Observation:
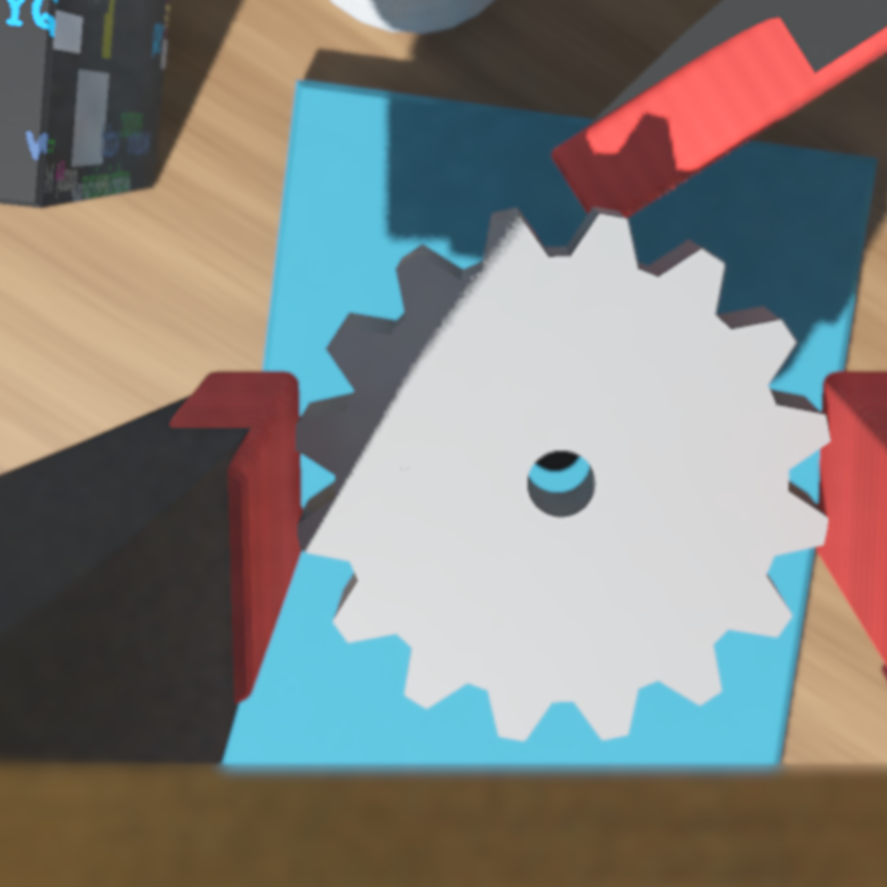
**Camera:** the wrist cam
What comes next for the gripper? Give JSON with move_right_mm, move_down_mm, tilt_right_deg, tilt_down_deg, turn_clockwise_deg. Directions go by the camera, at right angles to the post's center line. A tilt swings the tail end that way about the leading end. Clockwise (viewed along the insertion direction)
{"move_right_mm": 0.1, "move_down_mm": -0.1, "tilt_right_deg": 0, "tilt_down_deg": -1, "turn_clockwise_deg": 0}
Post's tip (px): (555, 444)
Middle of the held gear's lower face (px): (557, 459)
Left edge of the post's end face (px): (527, 444)
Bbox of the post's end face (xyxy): [527, 417, 583, 472]
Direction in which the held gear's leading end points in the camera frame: [0.00, -0.16, 0.99]
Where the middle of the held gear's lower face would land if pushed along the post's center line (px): (554, 445)
